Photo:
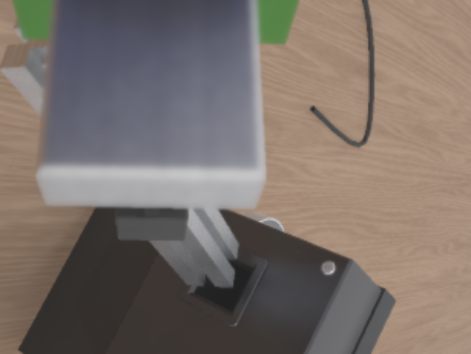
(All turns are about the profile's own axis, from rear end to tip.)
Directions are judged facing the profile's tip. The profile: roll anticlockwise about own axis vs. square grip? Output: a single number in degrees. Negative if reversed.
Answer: +8
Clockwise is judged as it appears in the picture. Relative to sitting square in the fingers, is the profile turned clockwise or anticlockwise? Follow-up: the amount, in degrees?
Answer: Clockwise, 8 degrees
